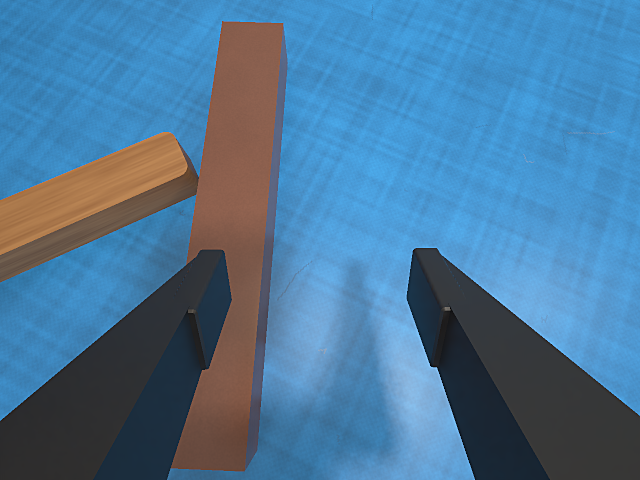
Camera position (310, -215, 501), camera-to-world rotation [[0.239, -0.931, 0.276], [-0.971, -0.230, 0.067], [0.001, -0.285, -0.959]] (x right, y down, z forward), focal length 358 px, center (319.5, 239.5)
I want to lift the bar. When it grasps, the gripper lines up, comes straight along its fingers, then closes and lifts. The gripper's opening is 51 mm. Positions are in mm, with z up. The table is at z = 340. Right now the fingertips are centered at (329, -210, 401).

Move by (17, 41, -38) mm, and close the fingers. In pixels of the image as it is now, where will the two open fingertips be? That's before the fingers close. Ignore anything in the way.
(168, 230) and (293, 229)

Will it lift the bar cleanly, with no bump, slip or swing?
Yes

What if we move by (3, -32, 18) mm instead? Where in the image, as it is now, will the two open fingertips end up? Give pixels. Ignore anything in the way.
(346, 282) and (566, 280)

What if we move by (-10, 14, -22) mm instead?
(194, 306) and (346, 304)

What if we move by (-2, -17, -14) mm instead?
(287, 303) and (449, 301)

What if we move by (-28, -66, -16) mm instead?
(428, 433) and (602, 431)
